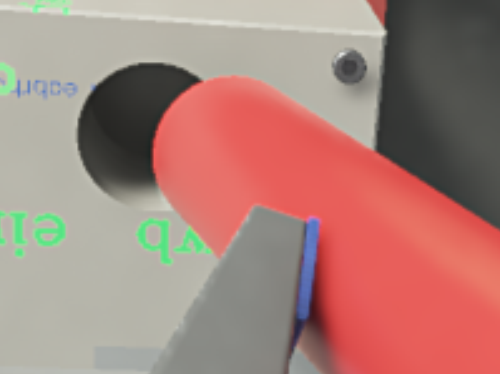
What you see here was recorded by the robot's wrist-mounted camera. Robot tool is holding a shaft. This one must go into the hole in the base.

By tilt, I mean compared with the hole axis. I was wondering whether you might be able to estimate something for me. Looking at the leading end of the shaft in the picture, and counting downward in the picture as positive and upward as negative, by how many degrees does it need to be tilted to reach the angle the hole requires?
-2°

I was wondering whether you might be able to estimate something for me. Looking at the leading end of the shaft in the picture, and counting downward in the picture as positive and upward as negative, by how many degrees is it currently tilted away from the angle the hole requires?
+2°

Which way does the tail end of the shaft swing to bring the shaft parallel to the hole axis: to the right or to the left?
left

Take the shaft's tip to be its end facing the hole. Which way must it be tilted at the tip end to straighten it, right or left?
right

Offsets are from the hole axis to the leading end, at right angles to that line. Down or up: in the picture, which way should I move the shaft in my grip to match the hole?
down
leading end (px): (231, 155)
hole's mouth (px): (154, 138)
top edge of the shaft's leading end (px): (227, 76)
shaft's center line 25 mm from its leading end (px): (278, 195)
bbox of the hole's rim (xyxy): [77, 62, 231, 211]
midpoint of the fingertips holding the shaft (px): (423, 303)
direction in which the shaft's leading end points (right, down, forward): [-0.36, -0.34, 0.87]
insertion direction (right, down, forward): [-0.14, -0.39, 0.91]

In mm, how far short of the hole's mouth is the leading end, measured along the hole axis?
Hard to tell from nearly end-on: about 10 to 35 mm. A side view would help.
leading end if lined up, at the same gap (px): (152, 163)
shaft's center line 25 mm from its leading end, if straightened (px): (237, 204)
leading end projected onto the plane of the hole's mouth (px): (229, 130)
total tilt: 13°
